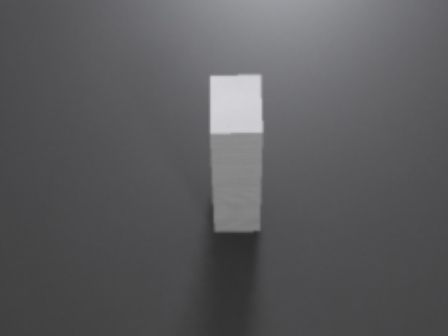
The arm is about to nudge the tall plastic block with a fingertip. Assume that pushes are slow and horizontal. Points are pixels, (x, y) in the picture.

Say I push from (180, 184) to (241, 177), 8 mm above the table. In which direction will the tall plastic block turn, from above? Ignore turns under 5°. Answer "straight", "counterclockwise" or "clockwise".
clockwise
